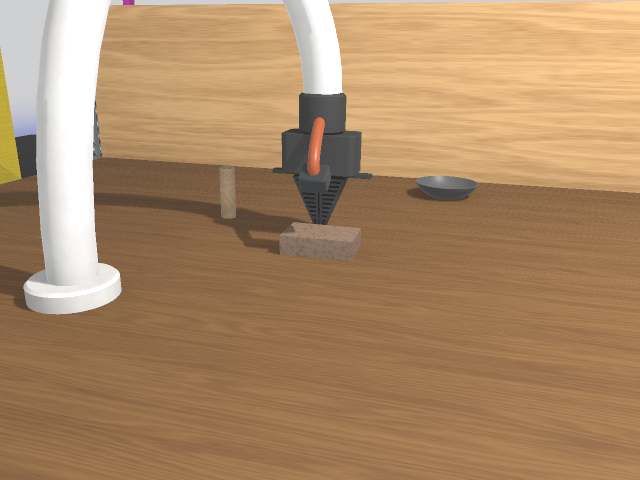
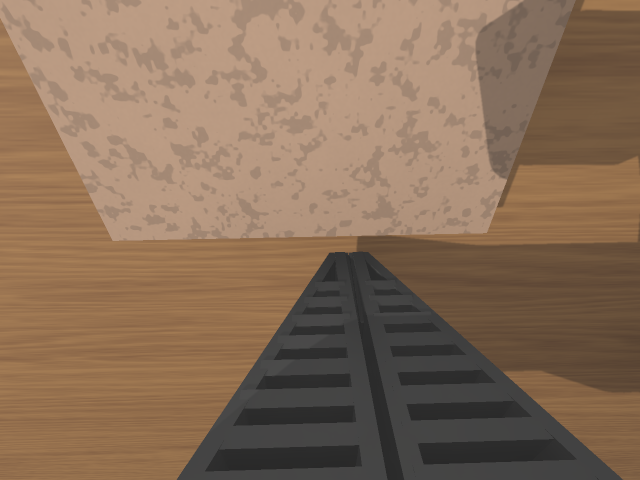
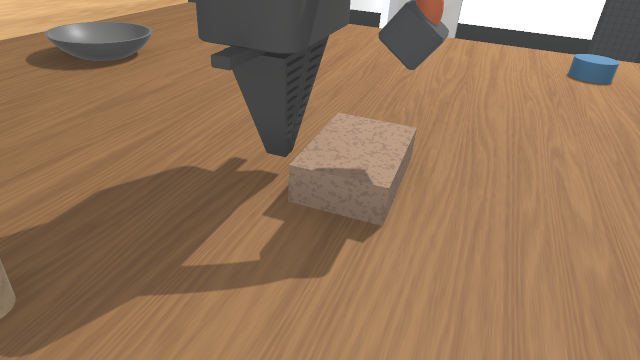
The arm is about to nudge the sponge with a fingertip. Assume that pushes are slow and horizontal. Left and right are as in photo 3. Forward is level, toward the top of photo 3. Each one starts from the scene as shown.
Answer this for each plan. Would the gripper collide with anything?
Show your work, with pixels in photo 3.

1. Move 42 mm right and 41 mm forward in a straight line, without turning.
Path of the gripper's tip: (279, 151) to (339, 130)
Height above the table: 15 mm to 15 mm
After 30 mm, a finger hits the sponge at (328, 123).
Answer: Yes

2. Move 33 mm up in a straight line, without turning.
Path of the gripper's tip: (279, 151) to (280, 105)
Height above the table: 15 mm to 47 mm
Nothing is in the way.
Answer: No
